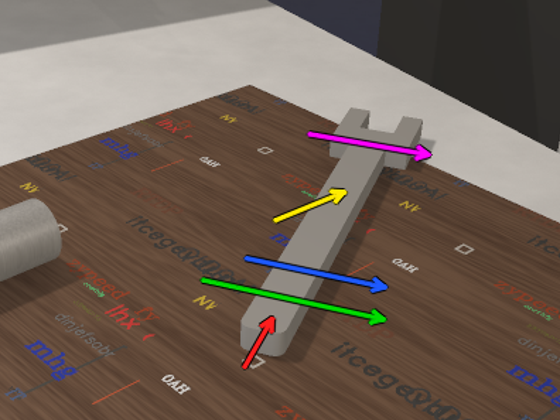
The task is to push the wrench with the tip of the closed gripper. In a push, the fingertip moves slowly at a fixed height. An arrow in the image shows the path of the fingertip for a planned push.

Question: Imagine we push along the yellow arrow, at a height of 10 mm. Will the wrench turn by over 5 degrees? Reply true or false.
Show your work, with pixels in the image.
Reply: The push goes from (275, 220) to (343, 192).
In the image, it goes mostly right.
The center of mass is at (339, 203). Projected to the push's height, it's at (339, 198).
The push's line passes through the center of mass.
Pushing right, through the center of mass, slides it with almost no turn.
Answer: false
